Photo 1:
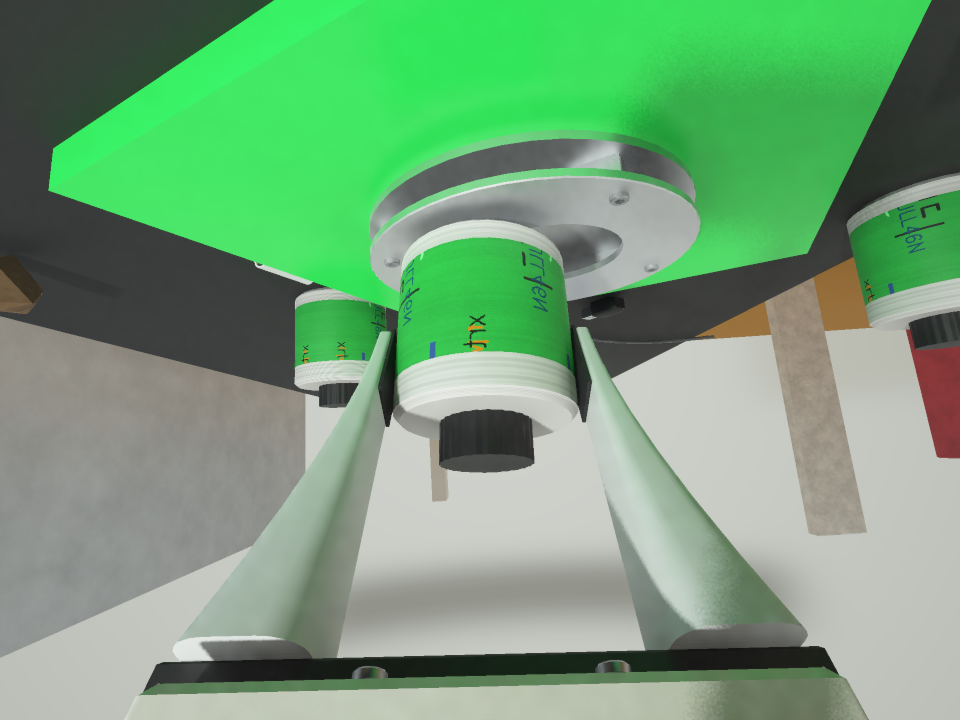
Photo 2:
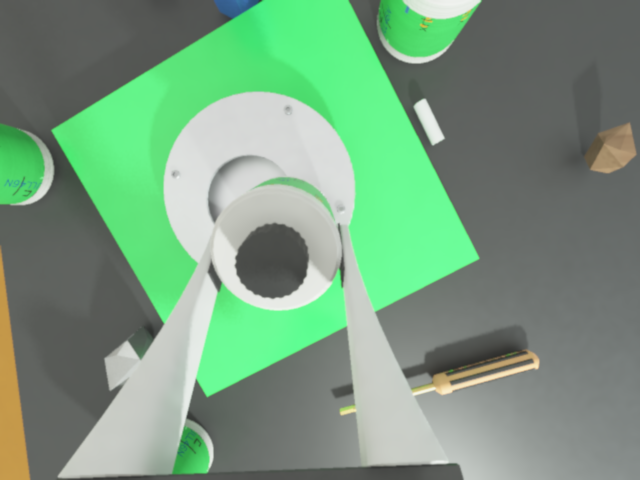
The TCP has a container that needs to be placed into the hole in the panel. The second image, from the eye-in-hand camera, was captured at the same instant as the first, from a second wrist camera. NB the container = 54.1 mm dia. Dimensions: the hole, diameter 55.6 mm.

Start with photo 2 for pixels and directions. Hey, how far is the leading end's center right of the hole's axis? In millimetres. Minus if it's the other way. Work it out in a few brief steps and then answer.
Leading end at (288, 222), hole at (249, 199)
Gap along the axis ≈ 7.8 mm
Pushed straight in, it lands at (289, 221)
Its miss has a component of 39.9 px right
Scale that way ≈ 1.59 px/mm
Offset = 39.9 / 1.59 = 25.1 mm
Answer: +25.1
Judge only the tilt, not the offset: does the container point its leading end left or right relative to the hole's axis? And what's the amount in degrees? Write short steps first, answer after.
Leading end at (288, 222)
50 mm back along its center line: (277, 251)
If it were straight, that would be at (269, 223)
The difference has a component of 6.2 px right
At about 2.38 px/mm, that's 6.2 / 2.38 = 2.6 mm
Its rear end leans asin(2.6 / 50) = 3° that way, so its leading end points left
Answer: 3 degrees left
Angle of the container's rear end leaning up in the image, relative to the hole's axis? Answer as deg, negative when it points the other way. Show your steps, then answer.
Leading end at (288, 222)
50 mm back along its center line: (277, 251)
If it were straight, that would be at (269, 223)
The difference has a component of 27.9 px down in the image
At about 2.38 px/mm, that's 27.9 / 2.38 = 11.7 mm
Its rear end leans asin(11.7 / 50) = 14° that way, so its leading end points up in the image
Answer: -14
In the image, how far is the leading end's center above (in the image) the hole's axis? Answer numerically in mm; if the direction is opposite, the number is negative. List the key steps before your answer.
Leading end at (288, 222), hole at (249, 199)
Gap along the axis ≈ 7.8 mm
Pushed straight in, it lands at (289, 221)
Its miss has a component of 22.0 px down in the image
Scale that way ≈ 1.61 px/mm
Offset = 22.0 / 1.61 = 13.7 mm
Answer: -13.7
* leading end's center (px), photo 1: (482, 268)
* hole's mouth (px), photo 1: (546, 257)
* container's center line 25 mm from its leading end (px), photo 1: (483, 333)
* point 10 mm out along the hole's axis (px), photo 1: (549, 283)
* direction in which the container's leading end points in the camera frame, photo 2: [-0.02, -0.31, 0.95]
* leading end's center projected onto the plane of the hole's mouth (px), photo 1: (480, 246)
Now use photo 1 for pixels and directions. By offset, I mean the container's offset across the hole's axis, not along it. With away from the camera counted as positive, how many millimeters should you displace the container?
16.6 mm
